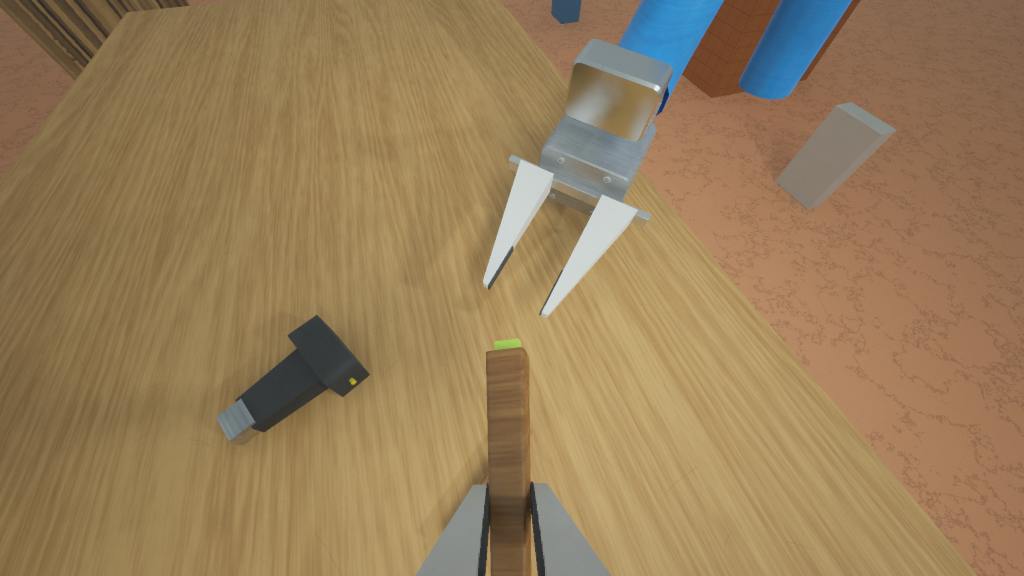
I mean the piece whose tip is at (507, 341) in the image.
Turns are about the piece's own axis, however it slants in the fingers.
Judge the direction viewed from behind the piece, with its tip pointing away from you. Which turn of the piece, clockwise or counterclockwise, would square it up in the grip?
clockwise
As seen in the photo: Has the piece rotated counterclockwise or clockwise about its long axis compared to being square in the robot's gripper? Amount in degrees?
counterclockwise, 14.5°
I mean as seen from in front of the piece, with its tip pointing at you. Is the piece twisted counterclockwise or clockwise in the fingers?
clockwise
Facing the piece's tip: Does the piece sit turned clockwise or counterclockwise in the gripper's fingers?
clockwise
